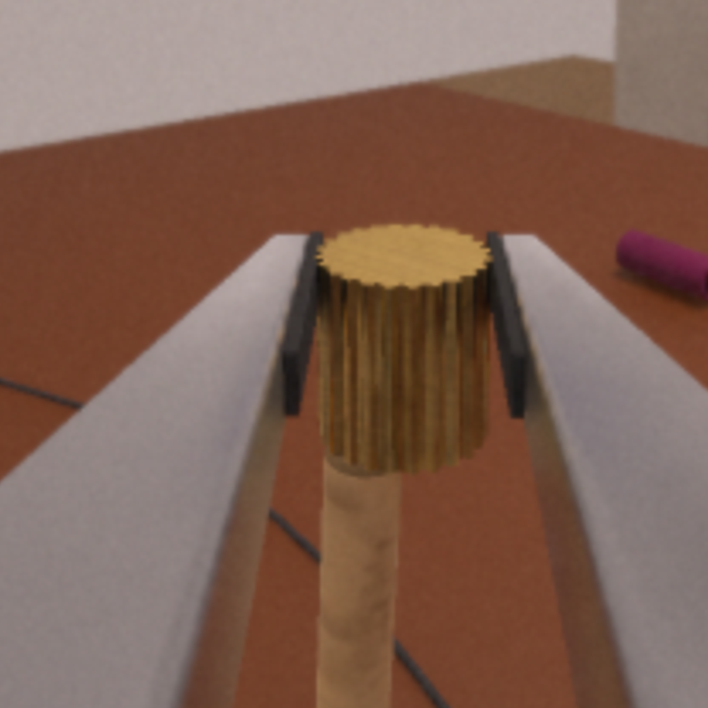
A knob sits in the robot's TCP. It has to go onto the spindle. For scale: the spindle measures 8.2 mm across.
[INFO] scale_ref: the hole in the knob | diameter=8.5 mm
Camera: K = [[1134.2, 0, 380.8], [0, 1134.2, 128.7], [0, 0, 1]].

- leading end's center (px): [403, 428]
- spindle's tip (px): [363, 454]
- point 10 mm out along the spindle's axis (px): [367, 368]
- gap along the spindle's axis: 0.9 mm
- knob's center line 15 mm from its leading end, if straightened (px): [410, 300]
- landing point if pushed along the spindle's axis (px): [403, 436]
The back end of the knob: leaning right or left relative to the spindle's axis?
left
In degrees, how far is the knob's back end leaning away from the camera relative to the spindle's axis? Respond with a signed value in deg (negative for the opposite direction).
1.8
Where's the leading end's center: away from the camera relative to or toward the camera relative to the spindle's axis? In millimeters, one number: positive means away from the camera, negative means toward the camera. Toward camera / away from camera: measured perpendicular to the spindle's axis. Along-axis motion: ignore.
3.9
